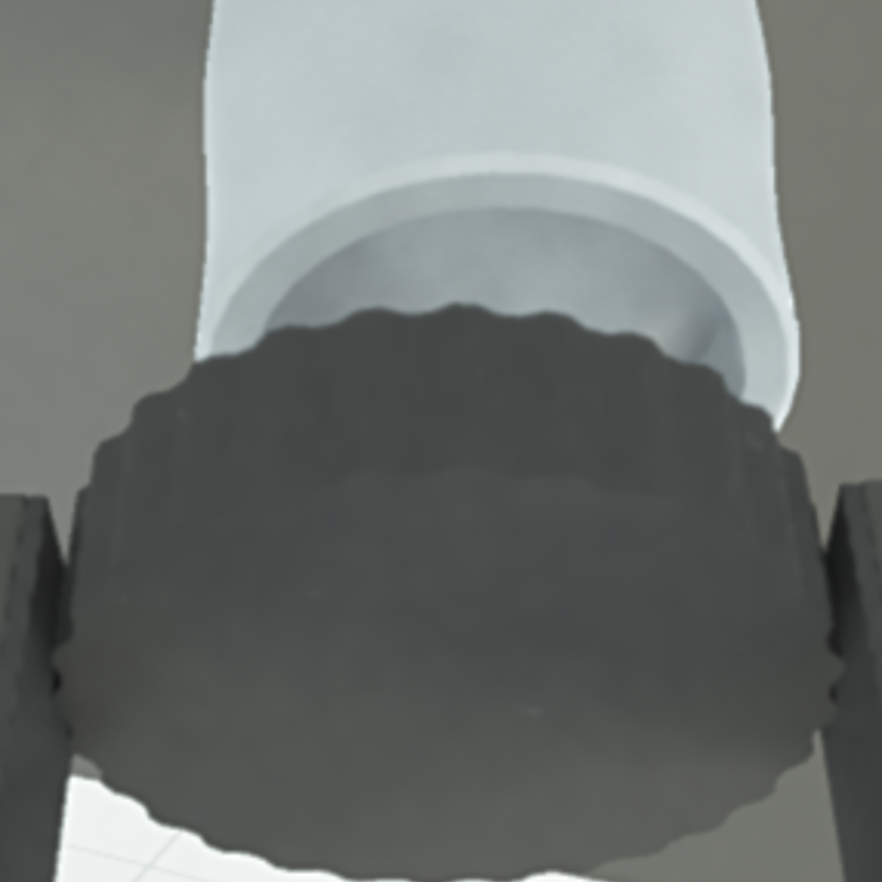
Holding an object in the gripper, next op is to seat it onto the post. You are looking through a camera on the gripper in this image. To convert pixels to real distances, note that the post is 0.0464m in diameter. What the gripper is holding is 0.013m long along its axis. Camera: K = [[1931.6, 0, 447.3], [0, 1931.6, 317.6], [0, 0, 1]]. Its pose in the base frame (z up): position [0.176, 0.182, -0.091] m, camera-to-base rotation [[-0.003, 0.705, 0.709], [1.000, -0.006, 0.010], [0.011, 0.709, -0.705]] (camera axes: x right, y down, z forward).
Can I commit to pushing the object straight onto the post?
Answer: No. Swing the object's tail end 2° to the near side, pivoting on its leading end. Move the object 4.2 mm right. Then slide it straight on.
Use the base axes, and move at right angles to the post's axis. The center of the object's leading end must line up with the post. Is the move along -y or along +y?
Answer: +y
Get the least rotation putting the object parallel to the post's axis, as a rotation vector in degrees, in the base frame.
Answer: [0, -2, 0]
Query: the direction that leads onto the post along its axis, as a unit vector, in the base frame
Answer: [0.00, 0.00, -1.00]
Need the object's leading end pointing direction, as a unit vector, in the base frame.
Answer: [-0.04, 0.00, -1.00]
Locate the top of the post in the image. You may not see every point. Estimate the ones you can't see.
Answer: (497, 391)
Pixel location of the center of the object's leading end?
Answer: (444, 553)
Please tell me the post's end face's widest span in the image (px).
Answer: 580
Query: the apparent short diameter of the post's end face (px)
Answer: 394
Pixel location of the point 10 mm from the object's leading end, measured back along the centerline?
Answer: (446, 673)
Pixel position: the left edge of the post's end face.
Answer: (209, 398)
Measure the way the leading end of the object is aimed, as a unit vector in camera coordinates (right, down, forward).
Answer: [-0.01, -0.74, 0.67]
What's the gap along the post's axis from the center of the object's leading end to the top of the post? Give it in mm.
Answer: 15.2 mm
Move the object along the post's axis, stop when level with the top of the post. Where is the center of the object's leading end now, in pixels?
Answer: (442, 395)
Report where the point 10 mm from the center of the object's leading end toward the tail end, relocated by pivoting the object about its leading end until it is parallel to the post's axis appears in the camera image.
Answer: (446, 670)
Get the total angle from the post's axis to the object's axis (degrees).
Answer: 2
